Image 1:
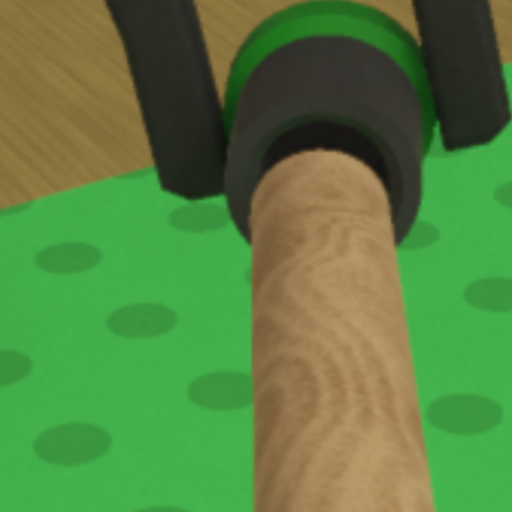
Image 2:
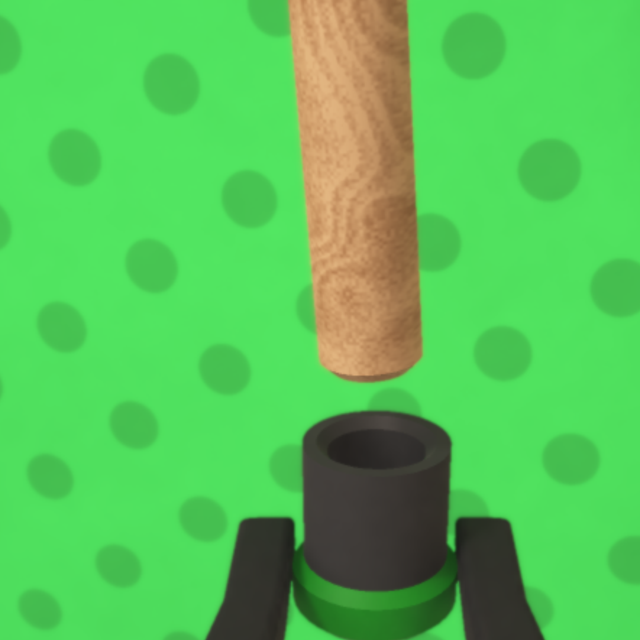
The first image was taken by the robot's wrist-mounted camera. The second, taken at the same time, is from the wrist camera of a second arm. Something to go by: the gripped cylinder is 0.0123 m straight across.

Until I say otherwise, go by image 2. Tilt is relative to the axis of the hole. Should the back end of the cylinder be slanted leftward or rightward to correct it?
It should be slanted rightward.
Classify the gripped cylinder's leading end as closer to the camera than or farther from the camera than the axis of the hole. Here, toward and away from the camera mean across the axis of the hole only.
closer
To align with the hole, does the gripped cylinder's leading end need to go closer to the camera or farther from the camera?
farther
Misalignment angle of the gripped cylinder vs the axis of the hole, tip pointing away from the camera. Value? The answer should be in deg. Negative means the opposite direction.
0
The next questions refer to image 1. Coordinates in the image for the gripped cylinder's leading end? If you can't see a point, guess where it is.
x=319, y=207
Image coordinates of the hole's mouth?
x=323, y=187
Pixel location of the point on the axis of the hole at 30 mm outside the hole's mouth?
x=309, y=339
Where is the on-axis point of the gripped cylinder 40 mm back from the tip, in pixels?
x=337, y=434
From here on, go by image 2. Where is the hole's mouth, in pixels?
x=376, y=441
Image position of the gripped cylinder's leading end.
x=371, y=367
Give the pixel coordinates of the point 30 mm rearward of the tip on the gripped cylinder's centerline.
x=355, y=110
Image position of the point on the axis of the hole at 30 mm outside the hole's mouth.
x=380, y=205
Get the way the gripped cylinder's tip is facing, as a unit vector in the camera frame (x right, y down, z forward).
[0.06, 0.92, 0.38]
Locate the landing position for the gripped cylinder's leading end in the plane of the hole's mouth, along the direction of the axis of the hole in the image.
x=370, y=452
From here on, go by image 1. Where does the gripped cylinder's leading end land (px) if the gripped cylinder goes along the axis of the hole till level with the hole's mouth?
x=323, y=156
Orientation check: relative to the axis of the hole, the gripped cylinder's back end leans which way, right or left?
right
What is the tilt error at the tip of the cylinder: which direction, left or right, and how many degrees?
Left, 4°
